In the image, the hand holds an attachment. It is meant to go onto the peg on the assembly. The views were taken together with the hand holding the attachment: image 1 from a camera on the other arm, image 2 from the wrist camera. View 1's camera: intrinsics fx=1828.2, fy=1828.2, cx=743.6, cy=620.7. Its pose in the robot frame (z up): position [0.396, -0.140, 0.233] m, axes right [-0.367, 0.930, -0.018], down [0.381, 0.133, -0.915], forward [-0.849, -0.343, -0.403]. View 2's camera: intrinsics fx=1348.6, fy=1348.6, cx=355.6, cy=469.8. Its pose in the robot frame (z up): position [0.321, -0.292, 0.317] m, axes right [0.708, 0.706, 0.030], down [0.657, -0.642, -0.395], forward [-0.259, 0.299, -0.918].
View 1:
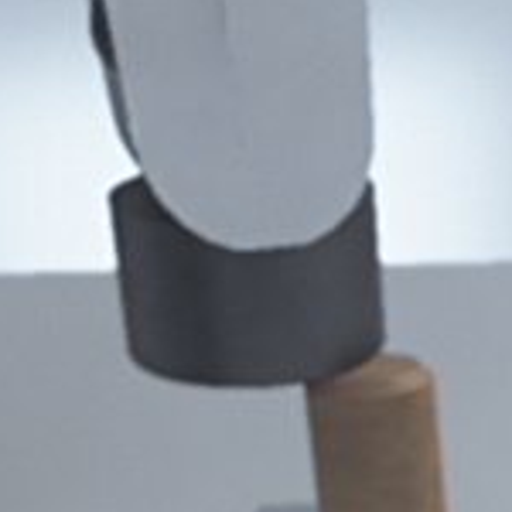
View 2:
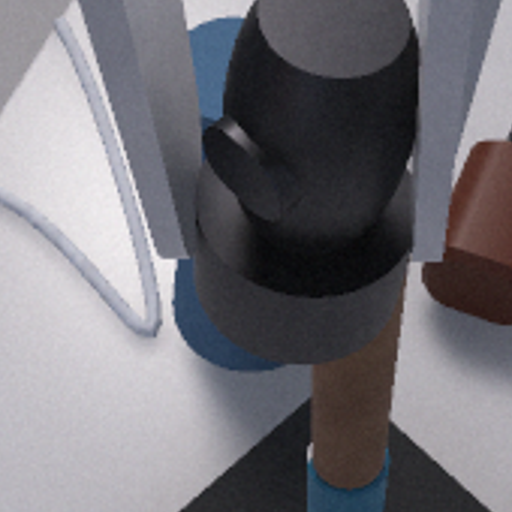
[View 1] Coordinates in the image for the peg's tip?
[367, 366]
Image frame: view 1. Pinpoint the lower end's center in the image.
[259, 345]
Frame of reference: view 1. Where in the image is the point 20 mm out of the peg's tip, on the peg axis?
[343, 132]
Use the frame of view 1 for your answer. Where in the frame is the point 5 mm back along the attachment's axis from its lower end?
[253, 291]
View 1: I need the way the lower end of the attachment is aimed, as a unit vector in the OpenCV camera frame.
[-0.03, 0.88, 0.47]
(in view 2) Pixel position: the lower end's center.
[297, 275]
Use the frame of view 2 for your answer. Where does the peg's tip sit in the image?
[362, 220]
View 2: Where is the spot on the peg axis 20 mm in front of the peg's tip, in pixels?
[369, 105]
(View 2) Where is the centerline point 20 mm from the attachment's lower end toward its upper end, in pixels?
[313, 163]
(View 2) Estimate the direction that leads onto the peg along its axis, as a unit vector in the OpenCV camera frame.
[-0.03, 0.39, 0.92]
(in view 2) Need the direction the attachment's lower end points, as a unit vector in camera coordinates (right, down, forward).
[-0.12, 0.40, 0.91]
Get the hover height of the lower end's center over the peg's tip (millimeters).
1
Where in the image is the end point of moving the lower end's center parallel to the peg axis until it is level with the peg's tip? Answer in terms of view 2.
[297, 280]
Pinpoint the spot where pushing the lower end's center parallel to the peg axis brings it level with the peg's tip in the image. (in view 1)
[260, 357]
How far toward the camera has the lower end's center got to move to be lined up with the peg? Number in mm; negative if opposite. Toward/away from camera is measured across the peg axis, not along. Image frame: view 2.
-8
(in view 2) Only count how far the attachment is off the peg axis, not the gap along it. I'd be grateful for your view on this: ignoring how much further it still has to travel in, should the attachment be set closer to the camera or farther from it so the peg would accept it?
farther
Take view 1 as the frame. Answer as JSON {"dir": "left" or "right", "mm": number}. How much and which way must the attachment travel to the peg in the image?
{"dir": "right", "mm": 9}
